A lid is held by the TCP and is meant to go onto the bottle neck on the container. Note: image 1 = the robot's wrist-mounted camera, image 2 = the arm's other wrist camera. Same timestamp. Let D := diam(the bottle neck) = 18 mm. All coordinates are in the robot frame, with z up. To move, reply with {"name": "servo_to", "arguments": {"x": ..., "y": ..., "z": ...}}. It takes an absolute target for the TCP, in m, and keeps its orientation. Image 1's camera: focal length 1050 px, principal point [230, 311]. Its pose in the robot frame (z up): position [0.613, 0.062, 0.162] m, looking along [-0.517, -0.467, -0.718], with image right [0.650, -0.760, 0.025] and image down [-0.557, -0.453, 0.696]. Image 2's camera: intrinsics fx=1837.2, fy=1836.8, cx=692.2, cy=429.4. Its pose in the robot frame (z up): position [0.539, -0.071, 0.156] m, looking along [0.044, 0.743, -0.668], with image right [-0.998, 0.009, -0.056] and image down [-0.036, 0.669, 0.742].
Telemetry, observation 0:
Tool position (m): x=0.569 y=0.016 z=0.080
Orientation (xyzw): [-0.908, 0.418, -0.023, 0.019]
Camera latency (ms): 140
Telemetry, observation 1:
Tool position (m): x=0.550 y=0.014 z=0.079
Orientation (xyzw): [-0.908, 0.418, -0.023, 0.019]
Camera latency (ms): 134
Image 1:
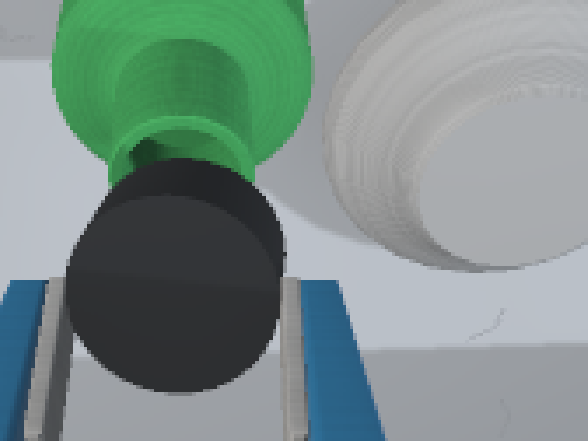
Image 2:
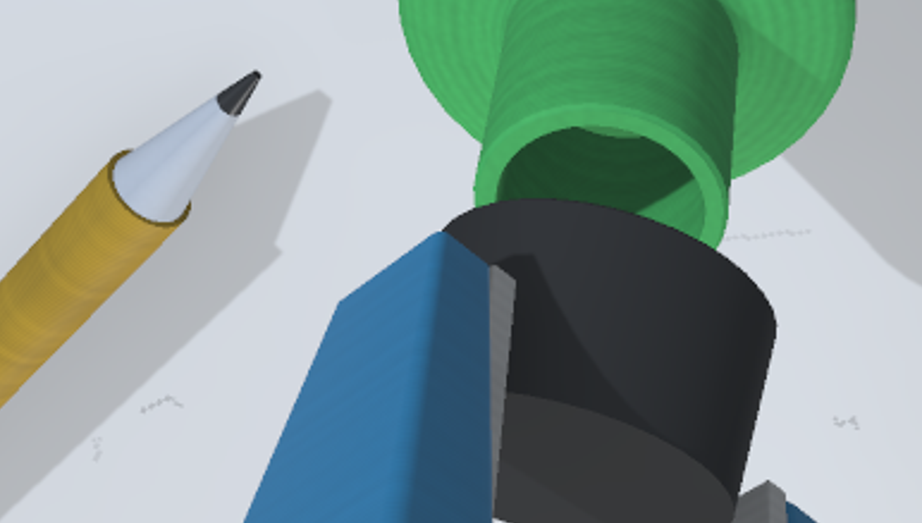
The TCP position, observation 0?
x=0.569 y=0.016 z=0.080

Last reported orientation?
[-0.908, 0.418, -0.023, 0.019]

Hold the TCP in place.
{"name": "servo_to", "arguments": {"x": 0.550, "y": 0.014, "z": 0.079}}

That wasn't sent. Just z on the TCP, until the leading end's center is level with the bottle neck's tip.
{"name": "servo_to", "arguments": {"x": 0.550, "y": 0.014, "z": 0.068}}
